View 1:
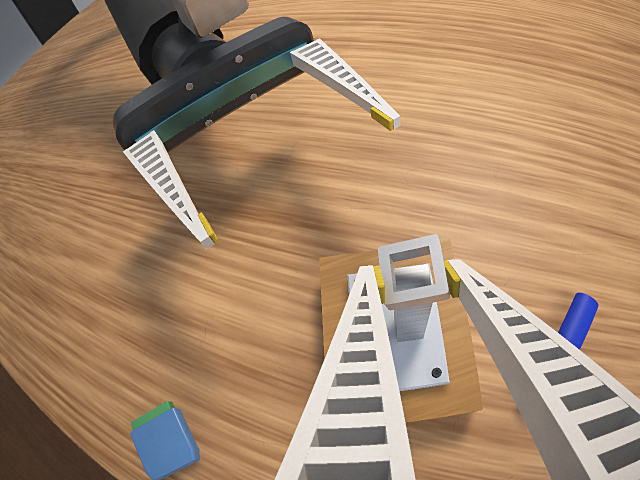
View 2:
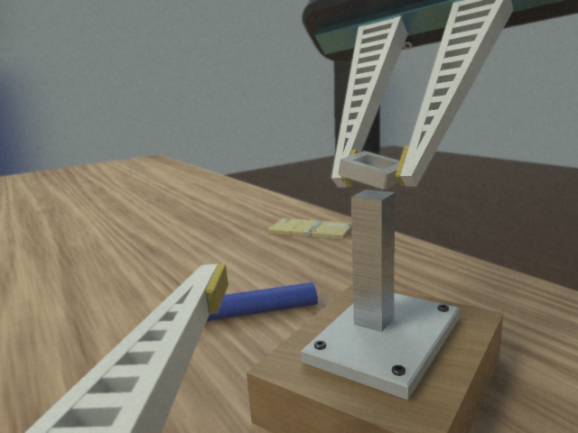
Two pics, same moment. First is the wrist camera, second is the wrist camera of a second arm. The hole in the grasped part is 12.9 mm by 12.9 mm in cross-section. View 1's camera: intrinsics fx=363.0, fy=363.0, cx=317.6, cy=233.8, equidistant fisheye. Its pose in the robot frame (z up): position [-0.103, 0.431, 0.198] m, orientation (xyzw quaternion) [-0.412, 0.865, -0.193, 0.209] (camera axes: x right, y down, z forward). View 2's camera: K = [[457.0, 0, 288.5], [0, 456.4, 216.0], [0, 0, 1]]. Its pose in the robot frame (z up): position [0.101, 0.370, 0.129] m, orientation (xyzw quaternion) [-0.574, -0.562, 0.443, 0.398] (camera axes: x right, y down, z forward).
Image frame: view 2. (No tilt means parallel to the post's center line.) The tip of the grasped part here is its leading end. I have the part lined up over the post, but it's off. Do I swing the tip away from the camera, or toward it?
Toward the camera.

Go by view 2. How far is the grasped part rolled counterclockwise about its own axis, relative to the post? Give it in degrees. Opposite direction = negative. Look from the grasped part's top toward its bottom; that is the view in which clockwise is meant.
-2

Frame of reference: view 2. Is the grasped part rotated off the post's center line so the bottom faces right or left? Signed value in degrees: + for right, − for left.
-11

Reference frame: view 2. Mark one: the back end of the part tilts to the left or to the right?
right

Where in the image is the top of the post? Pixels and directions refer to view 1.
x=412, y=283

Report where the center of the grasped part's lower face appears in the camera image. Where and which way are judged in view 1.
x=415, y=276

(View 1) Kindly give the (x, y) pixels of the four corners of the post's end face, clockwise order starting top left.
x=392, y=269, x=427, y=264, x=434, y=297, x=396, y=303

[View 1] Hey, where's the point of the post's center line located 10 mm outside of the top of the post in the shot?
x=413, y=270

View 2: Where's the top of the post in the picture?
x=373, y=194

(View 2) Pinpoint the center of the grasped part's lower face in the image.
x=372, y=176

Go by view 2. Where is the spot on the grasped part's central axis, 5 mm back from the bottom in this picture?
x=374, y=164

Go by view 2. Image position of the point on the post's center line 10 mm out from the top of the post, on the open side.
x=372, y=169

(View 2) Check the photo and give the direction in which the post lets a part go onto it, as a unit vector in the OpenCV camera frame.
[0.06, 0.95, 0.29]

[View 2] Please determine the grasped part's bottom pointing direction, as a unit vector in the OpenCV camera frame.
[-0.11, 0.91, 0.40]

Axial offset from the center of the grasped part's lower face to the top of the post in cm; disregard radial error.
0.69 cm

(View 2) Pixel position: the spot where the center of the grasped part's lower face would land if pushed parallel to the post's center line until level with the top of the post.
x=372, y=194

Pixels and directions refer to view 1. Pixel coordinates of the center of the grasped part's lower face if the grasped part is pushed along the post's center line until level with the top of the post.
x=414, y=284
